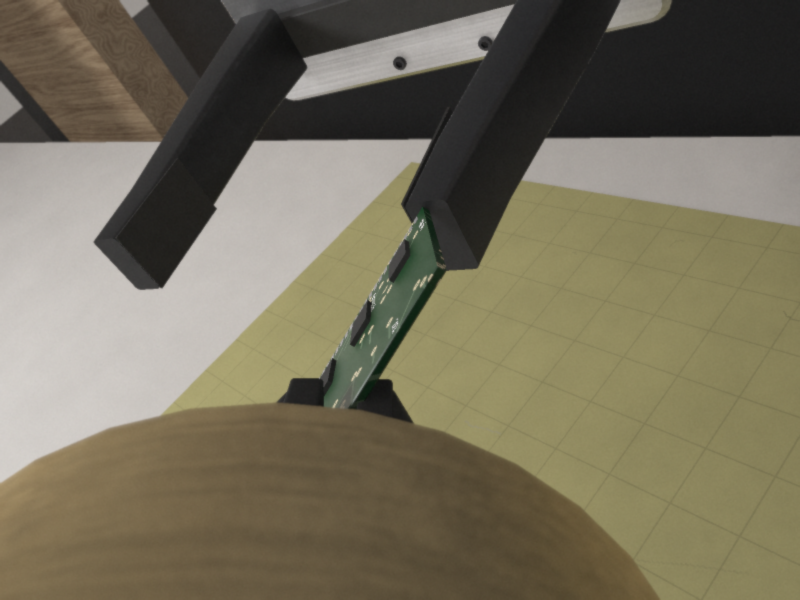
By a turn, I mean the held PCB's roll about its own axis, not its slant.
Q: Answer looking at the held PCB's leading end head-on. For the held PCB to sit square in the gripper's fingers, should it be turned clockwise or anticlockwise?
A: Clockwise

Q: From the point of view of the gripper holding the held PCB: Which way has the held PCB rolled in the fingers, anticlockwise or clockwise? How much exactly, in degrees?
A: Clockwise, 30 degrees

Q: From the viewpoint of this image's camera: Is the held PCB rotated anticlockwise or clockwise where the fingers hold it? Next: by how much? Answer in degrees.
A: Clockwise, 30 degrees

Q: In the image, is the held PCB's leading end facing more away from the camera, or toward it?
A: Away

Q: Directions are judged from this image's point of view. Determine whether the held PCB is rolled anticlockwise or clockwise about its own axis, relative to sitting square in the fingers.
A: Clockwise
